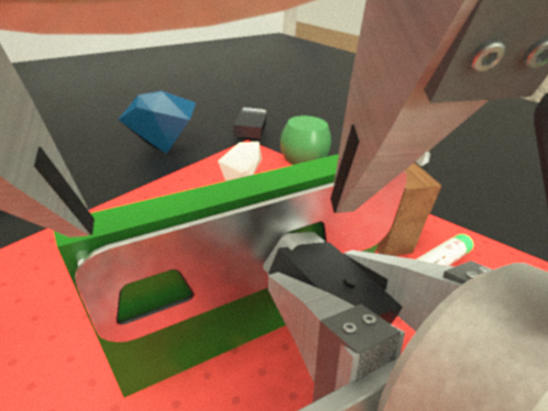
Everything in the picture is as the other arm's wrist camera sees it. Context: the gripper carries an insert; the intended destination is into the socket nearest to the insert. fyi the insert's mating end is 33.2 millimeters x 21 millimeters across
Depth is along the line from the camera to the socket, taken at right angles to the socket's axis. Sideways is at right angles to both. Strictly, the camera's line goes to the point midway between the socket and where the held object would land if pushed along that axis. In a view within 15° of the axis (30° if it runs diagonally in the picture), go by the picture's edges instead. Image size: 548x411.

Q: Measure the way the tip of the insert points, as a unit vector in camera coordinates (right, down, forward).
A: [-0.55, -0.58, 0.59]

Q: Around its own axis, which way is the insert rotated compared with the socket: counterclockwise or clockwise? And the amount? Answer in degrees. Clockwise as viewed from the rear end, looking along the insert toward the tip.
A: Clockwise, 18.3 degrees

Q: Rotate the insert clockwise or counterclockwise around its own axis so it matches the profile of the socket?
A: Counterclockwise

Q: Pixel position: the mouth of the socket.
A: [302, 243]

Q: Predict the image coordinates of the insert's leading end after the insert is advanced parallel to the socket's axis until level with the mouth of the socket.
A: [291, 247]

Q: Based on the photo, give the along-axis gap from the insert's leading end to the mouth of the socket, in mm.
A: 1.3 mm

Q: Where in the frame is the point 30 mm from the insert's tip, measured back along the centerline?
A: [331, 286]

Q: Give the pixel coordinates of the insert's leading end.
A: [292, 249]

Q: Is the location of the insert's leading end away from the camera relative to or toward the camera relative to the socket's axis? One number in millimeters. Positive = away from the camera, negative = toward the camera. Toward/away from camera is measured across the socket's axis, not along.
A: -4.3

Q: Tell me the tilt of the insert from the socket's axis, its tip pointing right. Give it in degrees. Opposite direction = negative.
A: -2.1

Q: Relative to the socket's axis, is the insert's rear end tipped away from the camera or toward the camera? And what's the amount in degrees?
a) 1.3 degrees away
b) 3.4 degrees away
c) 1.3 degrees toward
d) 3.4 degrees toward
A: b

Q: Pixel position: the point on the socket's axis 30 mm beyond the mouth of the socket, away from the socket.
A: [338, 280]
